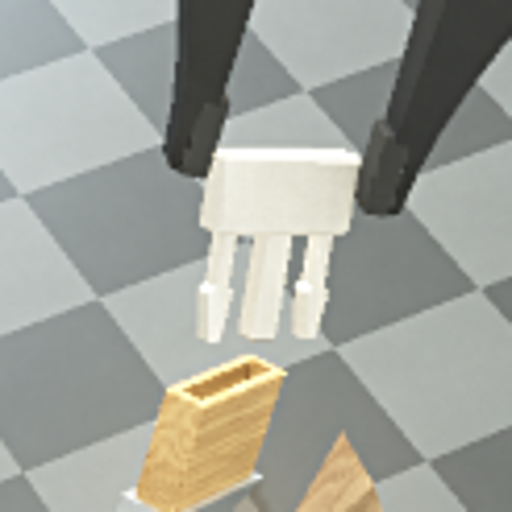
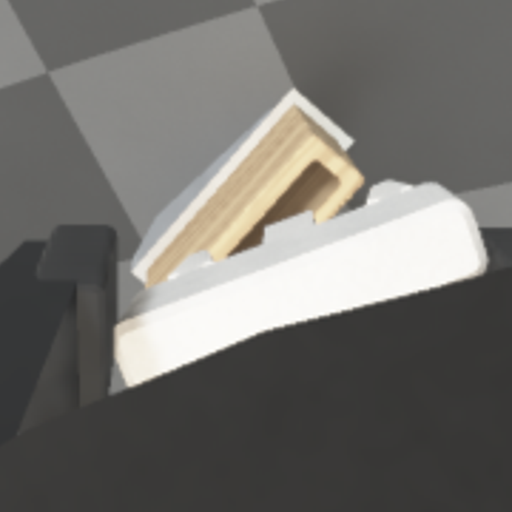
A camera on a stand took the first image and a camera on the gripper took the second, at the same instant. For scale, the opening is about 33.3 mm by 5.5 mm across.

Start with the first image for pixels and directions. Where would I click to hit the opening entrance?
x=227, y=379

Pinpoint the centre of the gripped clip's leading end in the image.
x=256, y=337

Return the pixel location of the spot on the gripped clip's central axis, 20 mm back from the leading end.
x=270, y=251

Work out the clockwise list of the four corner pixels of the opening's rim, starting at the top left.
x=180, y=390, x=252, y=359, x=272, y=369, x=201, y=400

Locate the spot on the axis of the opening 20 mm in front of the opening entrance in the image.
x=252, y=299

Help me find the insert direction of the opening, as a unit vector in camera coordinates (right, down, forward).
[-0.28, 0.91, 0.31]

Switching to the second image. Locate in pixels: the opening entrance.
x=251, y=256

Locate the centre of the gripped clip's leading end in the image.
x=295, y=235

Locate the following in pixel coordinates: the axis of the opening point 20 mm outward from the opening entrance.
x=261, y=304

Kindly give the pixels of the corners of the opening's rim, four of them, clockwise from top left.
x=314, y=157, x=343, y=182, x=190, y=350, x=161, y=327

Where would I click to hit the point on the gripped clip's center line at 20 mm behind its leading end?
x=296, y=261

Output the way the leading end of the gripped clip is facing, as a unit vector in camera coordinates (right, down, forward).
[0.09, -0.15, 0.98]

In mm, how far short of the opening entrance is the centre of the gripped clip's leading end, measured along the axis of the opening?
9 mm

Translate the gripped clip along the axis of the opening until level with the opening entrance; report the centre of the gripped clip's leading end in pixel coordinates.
x=288, y=217

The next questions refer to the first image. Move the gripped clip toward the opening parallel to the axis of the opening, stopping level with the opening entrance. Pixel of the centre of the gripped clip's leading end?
x=244, y=373

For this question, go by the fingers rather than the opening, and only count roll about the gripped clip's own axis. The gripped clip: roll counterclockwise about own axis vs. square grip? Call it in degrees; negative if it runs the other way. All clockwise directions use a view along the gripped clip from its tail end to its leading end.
22

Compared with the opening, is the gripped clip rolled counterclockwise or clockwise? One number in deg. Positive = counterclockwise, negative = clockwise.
-28

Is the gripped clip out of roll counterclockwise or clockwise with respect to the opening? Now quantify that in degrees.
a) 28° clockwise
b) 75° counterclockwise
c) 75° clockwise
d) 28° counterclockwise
a

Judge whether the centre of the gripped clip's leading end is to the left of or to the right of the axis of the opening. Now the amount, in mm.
right, 3 mm

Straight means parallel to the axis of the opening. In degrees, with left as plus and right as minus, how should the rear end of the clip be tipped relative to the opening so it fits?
-8°

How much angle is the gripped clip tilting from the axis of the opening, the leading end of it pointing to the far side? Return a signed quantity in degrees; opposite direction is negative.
-6

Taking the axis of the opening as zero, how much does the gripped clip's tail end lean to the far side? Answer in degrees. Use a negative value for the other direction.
6

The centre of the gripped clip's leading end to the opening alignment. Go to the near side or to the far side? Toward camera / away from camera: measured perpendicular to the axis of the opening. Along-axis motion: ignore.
near side

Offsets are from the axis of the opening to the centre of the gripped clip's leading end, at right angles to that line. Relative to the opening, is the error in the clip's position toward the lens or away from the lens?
Away from the lens
